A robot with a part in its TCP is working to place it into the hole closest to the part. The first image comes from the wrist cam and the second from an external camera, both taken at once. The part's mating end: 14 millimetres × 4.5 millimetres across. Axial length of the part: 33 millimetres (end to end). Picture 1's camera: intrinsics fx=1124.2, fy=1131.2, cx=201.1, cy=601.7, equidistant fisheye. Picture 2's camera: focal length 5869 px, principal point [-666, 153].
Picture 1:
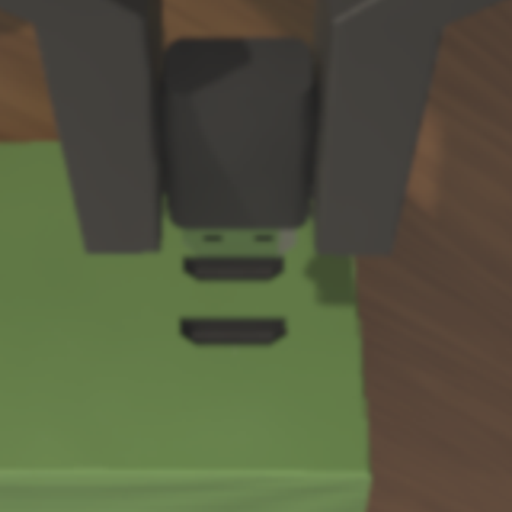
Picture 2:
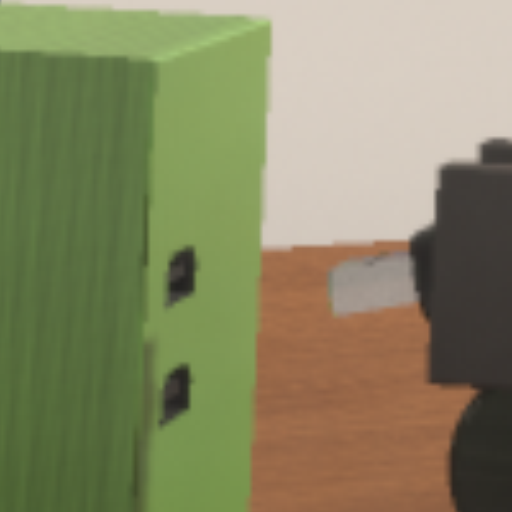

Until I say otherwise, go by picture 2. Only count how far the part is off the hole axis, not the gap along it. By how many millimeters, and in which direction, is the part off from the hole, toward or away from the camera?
0.7 mm toward the camera
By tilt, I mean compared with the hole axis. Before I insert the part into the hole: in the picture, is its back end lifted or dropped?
Lifted
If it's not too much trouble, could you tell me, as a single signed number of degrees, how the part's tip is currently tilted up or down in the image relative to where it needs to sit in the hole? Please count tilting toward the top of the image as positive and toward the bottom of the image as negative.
-13°
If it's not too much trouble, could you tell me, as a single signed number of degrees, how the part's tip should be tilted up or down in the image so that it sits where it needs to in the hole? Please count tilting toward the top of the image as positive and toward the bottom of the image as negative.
+13°
